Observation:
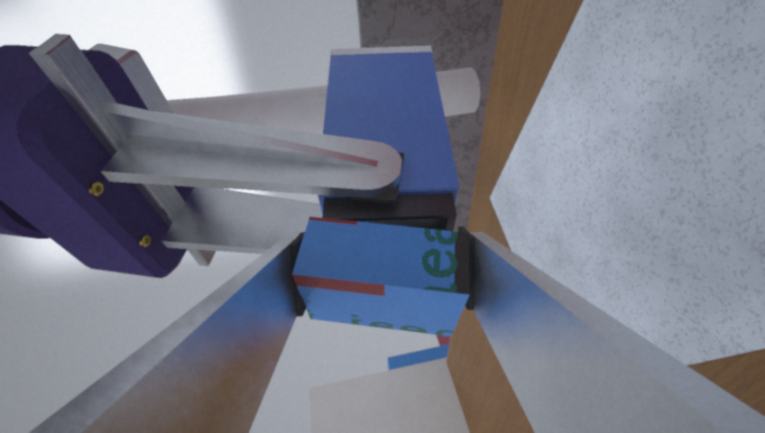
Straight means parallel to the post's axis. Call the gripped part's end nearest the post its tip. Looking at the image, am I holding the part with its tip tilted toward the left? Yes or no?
No
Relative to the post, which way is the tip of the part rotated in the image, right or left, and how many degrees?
Right, 9 degrees
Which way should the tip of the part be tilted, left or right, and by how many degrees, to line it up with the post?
Left, 9 degrees
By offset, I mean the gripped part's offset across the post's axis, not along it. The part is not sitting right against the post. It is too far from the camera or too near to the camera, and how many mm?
Too near to the camera, by 5.8 mm.
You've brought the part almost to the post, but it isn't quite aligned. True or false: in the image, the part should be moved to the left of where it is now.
False
